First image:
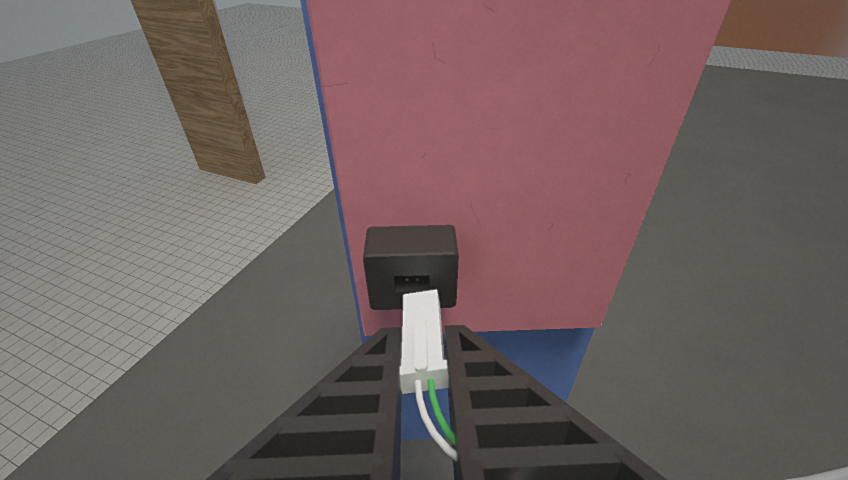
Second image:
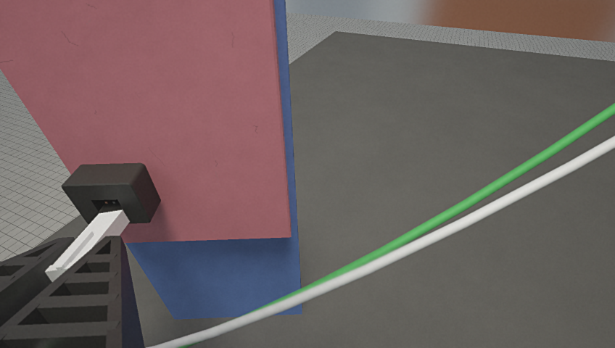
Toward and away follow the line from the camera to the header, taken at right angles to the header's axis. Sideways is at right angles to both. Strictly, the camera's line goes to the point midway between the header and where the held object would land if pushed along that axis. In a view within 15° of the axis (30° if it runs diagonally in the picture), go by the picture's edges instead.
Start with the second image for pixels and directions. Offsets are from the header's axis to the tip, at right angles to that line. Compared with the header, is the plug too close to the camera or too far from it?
Too far

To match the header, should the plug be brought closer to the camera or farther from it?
Closer

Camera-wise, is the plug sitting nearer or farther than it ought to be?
farther

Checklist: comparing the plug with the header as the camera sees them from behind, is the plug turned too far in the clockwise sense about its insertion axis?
No

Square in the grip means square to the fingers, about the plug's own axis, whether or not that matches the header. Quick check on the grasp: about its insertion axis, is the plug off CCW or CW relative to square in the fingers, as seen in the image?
CCW

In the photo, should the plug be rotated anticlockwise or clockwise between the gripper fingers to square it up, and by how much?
It should be rotated 8° clockwise between the fingers.

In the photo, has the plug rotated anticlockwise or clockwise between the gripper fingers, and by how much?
It has rotated 8° anticlockwise between the fingers.

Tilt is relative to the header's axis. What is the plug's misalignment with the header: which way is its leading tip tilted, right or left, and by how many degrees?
Right, 5 degrees

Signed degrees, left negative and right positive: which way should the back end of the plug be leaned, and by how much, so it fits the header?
+5°

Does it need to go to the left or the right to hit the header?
left

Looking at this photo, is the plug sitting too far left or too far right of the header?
It's sitting too far right.

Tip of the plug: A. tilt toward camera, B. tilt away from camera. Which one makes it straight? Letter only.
A

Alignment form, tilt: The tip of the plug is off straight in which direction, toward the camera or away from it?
The tip is off straight by 6° away from the camera.

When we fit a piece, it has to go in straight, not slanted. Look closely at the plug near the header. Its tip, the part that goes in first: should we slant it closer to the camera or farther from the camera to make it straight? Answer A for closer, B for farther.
A
